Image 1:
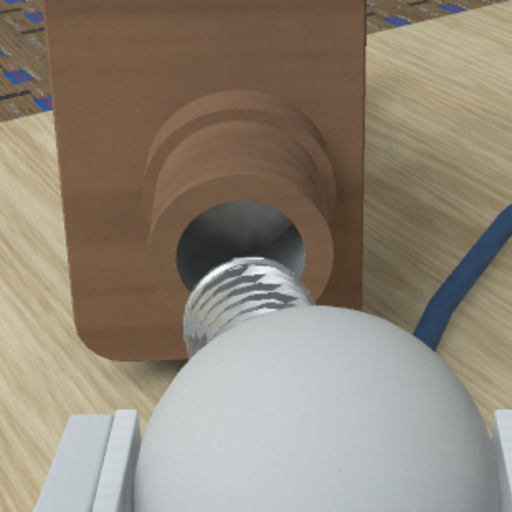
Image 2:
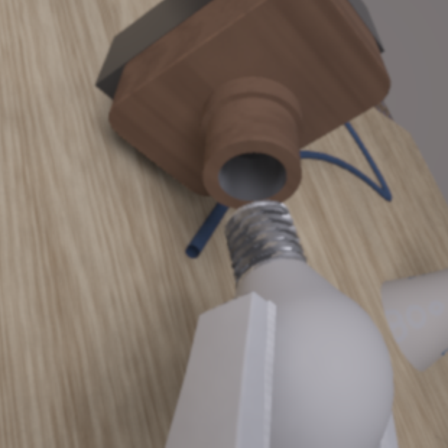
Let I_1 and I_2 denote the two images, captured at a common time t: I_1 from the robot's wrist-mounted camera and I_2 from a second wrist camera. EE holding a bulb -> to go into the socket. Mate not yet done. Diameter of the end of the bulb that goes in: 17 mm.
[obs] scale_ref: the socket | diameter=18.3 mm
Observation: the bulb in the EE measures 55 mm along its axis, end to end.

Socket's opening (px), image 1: x=240, y=257
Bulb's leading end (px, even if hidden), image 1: x=246, y=314
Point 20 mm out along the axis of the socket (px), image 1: x=242, y=342
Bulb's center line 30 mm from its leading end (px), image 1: x=298, y=445
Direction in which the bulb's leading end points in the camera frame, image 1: [-0.24, -0.24, 0.94]
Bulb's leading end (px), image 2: x=257, y=221
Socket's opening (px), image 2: x=252, y=177
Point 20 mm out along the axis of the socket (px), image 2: x=253, y=238
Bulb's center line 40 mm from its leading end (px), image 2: x=304, y=390
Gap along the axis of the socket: 15.0 mm
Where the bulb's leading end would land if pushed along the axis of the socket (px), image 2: x=256, y=177
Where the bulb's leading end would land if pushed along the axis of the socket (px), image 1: x=244, y=253

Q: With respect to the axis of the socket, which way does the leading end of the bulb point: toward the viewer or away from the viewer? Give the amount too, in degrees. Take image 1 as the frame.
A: Away, 8°

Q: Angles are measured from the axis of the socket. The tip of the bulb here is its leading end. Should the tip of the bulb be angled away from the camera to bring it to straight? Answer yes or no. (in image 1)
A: no

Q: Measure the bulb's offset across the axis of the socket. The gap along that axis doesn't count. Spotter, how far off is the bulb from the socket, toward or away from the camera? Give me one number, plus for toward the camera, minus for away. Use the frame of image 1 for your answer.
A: +0.7 mm

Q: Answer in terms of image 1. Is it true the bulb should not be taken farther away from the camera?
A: No

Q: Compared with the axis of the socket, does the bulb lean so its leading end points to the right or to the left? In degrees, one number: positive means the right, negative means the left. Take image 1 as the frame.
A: -10

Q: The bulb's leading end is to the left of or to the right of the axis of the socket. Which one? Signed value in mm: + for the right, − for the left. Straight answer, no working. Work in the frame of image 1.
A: +0.6

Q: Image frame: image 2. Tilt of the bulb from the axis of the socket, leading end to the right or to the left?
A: Left
